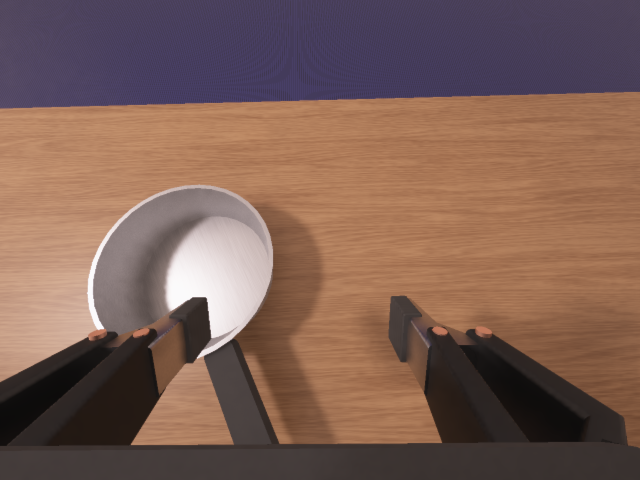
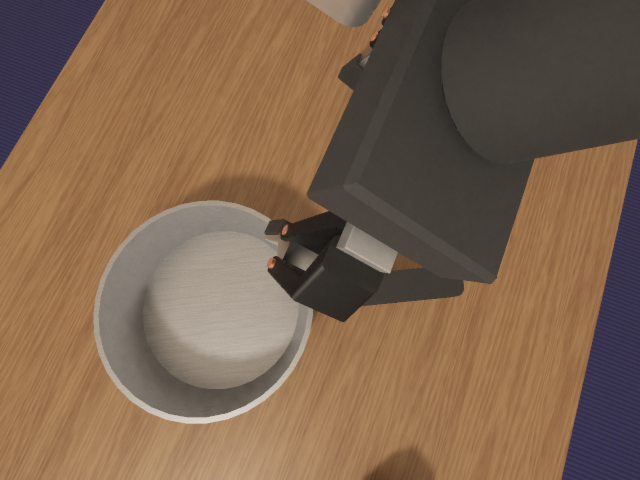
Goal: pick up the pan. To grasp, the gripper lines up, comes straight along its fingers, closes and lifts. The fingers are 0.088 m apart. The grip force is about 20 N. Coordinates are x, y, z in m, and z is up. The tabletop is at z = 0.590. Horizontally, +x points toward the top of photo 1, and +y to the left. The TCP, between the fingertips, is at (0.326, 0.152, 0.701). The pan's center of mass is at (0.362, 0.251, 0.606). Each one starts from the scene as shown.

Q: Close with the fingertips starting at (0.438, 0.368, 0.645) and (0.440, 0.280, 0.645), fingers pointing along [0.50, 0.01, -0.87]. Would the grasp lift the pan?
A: No.

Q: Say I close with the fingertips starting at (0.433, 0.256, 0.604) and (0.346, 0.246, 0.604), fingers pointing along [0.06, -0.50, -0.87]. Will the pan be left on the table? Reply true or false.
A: true

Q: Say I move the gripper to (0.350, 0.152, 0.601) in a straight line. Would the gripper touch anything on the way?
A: Yes.
